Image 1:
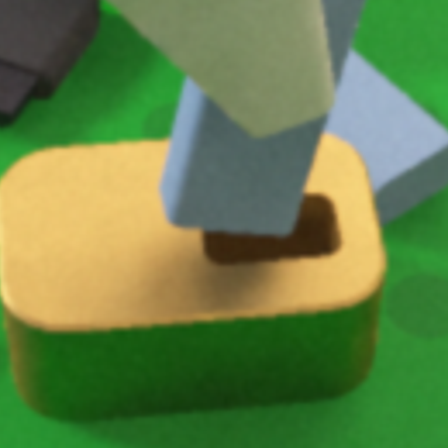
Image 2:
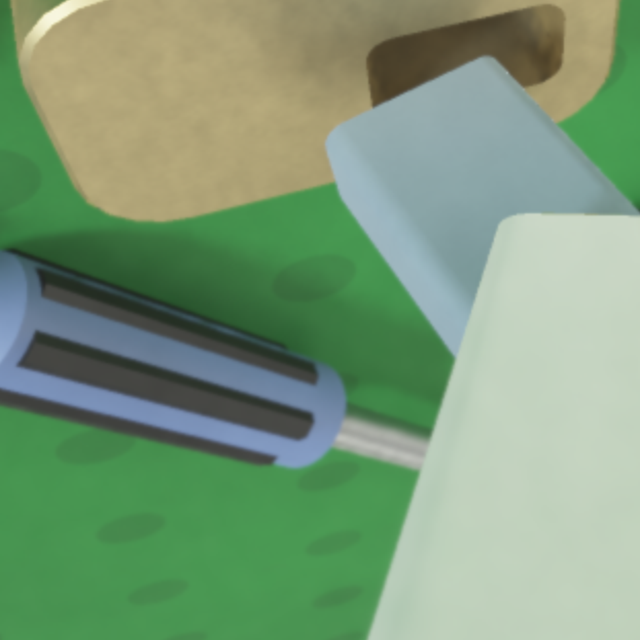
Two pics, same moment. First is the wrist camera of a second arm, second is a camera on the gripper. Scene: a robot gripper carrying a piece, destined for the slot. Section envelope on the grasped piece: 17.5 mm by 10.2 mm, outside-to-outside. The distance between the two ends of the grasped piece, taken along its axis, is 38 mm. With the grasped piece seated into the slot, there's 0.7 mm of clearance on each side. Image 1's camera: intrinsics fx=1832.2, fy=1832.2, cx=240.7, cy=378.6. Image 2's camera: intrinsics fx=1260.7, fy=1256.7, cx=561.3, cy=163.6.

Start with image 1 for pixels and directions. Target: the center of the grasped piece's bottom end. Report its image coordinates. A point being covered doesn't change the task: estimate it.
(225,208)
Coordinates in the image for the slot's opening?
(270,228)
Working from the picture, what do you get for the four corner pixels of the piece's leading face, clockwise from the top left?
(156,179), (280,189), (294,236), (167,227)
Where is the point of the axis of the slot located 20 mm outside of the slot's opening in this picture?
(274,127)
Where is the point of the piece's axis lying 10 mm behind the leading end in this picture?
(242,148)
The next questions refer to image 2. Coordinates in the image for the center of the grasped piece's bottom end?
(419,130)
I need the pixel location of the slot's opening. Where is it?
(468,62)
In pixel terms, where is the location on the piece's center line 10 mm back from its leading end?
(474,196)
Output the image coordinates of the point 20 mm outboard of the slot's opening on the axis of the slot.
(534,235)
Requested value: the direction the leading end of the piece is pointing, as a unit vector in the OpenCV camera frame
[-0.54, -0.59, 0.60]
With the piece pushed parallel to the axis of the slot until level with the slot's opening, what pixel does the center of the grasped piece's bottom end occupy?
(403,82)
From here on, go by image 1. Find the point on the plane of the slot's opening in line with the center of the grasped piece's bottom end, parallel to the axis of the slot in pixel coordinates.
(225,236)
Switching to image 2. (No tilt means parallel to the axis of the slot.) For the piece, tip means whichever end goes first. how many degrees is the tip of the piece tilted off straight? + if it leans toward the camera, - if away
-8°
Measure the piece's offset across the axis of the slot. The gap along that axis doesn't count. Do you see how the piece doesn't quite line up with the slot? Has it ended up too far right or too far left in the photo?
It's ended up too far left.
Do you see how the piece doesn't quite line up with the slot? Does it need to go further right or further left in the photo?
It needs to go further right.
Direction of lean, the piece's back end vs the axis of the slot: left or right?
Right
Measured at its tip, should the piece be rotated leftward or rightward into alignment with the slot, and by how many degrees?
Rightward, 15°
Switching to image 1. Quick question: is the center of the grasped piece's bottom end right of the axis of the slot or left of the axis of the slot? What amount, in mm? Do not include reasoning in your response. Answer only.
Left, 6.1 mm
